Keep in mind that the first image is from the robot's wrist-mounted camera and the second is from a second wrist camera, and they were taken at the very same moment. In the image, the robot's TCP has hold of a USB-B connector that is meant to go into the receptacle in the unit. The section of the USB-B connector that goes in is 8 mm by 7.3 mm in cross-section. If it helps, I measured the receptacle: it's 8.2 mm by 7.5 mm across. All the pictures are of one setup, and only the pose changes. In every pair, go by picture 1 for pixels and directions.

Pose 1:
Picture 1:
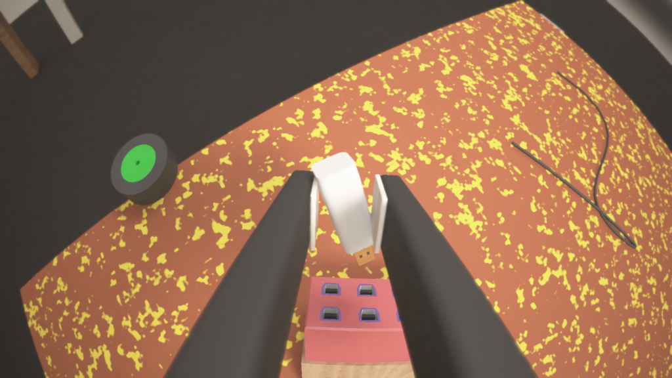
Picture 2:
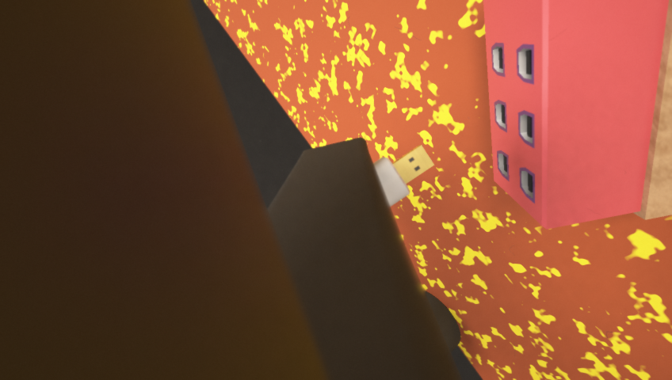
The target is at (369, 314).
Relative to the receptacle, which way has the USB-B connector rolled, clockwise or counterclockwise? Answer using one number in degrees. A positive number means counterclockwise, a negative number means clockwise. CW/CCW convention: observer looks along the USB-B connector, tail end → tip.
17.5

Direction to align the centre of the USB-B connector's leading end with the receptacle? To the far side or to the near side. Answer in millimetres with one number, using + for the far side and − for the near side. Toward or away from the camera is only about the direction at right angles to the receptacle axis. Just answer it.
-8

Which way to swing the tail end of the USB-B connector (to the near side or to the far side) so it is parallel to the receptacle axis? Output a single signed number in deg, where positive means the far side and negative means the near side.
14.4

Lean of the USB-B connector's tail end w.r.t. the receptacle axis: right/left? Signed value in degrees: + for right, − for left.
-16.7
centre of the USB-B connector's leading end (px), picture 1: (364, 257)
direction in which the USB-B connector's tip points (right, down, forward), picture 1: [0.28, 0.78, 0.56]

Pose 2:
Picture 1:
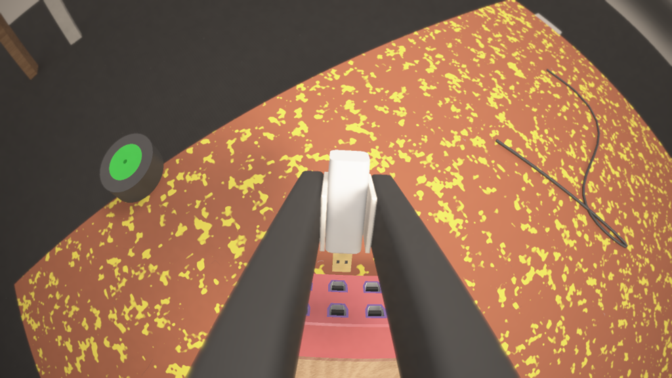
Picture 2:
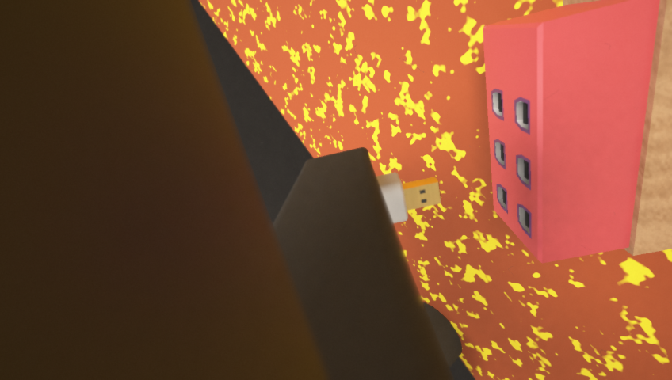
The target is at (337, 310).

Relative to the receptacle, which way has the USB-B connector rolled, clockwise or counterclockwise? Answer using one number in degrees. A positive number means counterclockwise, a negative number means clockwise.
0.0

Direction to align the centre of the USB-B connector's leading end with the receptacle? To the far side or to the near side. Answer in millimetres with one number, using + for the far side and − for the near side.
0

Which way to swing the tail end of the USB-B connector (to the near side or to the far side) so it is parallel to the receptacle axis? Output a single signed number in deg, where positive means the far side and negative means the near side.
0.0

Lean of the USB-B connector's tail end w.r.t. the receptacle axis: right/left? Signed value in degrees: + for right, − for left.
0.0
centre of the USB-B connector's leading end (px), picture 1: (341, 267)
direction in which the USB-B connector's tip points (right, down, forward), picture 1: [-0.05, 0.91, 0.41]

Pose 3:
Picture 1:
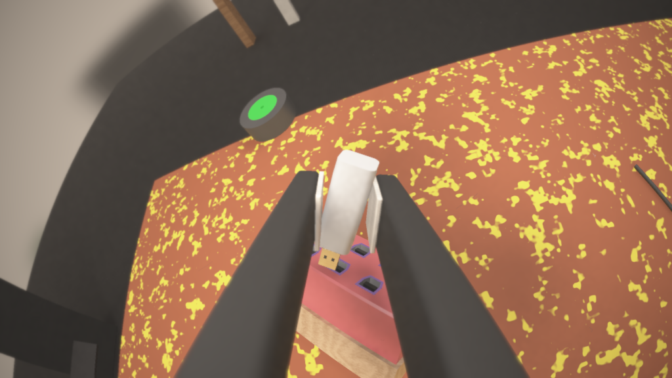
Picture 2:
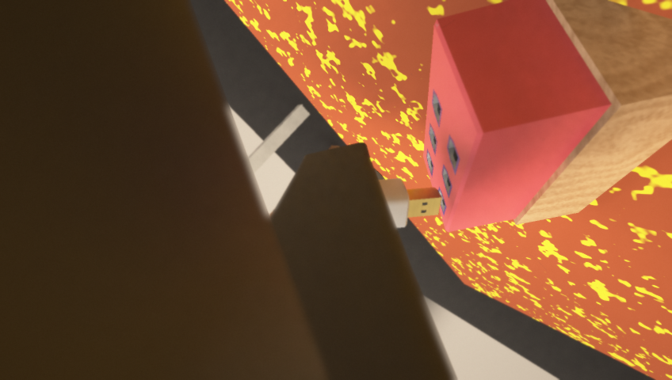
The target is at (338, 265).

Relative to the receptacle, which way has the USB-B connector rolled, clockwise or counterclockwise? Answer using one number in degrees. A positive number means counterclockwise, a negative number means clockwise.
25.5

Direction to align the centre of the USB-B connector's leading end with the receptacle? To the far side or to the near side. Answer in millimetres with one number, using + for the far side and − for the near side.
4

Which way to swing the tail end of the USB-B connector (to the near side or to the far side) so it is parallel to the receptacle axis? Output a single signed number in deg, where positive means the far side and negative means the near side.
4.7

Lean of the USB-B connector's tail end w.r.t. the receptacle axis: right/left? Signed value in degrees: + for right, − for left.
10.3
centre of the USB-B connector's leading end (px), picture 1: (328, 262)
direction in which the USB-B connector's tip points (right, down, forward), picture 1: [-0.23, 0.85, 0.48]

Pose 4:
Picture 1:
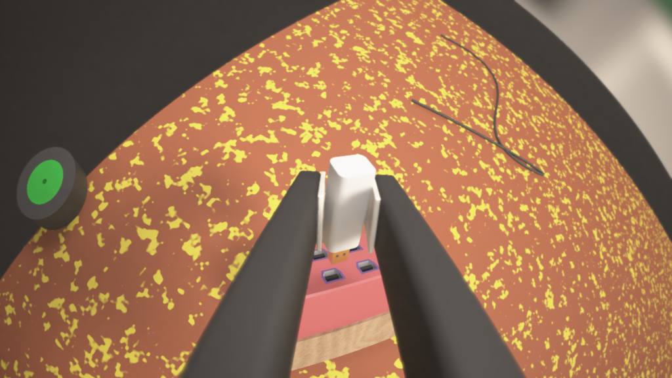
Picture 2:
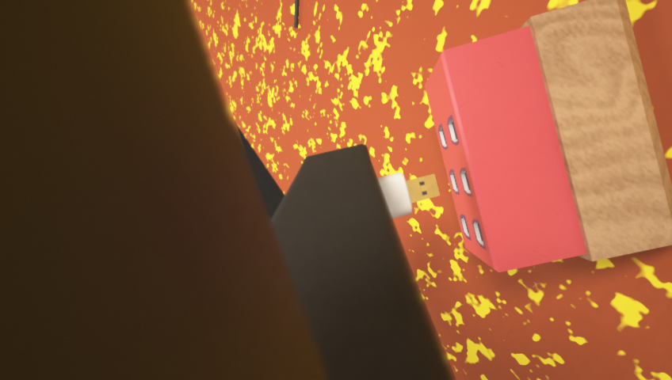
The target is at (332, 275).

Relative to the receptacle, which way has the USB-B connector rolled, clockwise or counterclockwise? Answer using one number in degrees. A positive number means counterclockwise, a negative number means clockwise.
0.7

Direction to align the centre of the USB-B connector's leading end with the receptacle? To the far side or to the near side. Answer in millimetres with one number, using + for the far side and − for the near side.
0

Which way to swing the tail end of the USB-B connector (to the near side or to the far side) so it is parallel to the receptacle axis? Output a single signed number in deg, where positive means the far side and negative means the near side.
13.9

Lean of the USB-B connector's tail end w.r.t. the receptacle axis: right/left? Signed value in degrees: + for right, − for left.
5.7
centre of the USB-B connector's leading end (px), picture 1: (336, 257)
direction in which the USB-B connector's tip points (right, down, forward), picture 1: [-0.12, 0.78, 0.62]

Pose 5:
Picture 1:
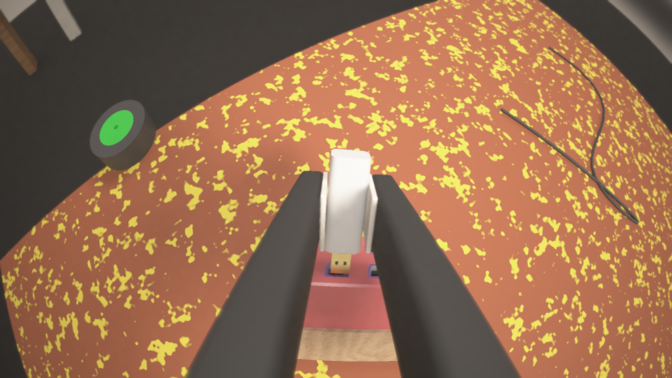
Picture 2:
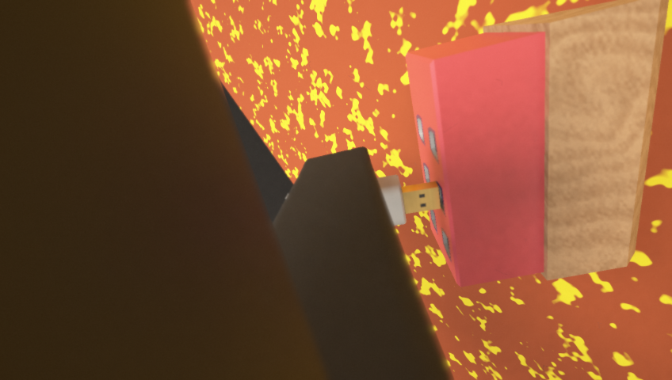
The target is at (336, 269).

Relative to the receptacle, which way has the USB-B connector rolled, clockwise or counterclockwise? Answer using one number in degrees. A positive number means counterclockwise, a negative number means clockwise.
0.0

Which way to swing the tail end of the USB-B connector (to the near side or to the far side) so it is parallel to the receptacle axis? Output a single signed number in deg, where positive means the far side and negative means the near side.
-3.7

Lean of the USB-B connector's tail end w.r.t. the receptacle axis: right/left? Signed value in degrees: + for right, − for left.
1.2
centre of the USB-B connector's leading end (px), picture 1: (339, 269)
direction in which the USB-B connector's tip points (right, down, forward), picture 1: [-0.08, 0.93, 0.35]

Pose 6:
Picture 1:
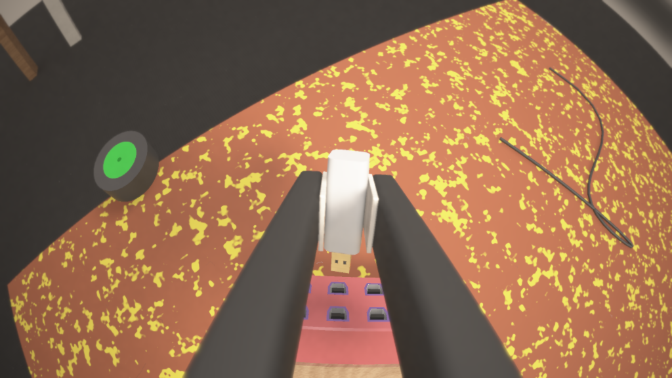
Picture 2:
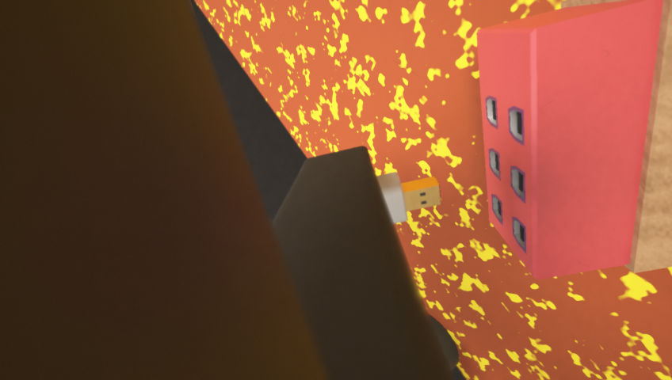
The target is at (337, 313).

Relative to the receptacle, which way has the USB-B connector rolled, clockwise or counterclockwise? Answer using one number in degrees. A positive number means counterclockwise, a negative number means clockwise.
-10.0

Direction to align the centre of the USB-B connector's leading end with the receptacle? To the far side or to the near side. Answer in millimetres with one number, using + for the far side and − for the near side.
-6

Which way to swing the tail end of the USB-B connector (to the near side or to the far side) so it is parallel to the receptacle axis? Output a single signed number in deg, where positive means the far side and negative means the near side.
0.0

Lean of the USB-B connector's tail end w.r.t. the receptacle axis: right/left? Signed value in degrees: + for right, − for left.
0.0
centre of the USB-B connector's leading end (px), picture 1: (341, 267)
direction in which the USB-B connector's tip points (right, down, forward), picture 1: [-0.05, 0.91, 0.40]
